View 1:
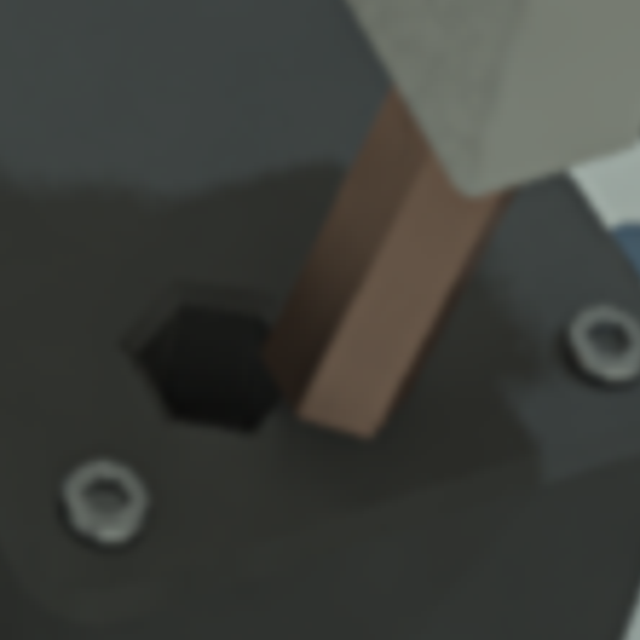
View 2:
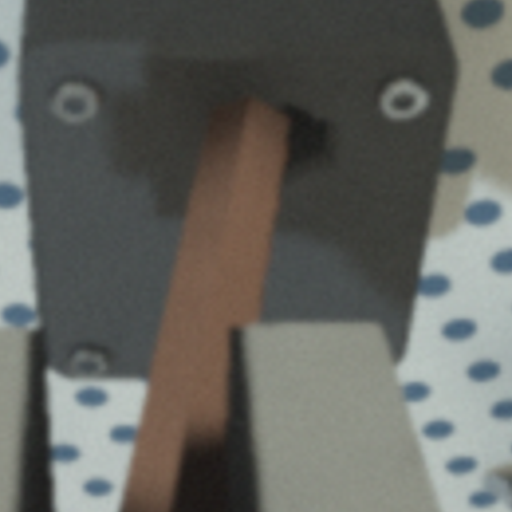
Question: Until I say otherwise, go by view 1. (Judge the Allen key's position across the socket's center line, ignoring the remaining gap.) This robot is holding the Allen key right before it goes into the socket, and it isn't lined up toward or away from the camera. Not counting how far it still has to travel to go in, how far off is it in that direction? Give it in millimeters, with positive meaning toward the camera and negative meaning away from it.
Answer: +1.3 mm
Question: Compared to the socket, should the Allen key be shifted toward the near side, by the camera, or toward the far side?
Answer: Toward the far side, 1.3 mm.
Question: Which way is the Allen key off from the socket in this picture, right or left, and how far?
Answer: Right, 6.0 mm
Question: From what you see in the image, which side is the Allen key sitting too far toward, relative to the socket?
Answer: The right
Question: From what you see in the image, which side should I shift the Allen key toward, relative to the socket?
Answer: The left
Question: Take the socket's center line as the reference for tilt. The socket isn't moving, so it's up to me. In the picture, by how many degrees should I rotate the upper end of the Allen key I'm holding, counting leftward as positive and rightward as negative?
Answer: 10°
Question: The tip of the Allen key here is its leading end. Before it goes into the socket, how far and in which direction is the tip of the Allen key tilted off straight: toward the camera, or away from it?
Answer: 7° toward the camera
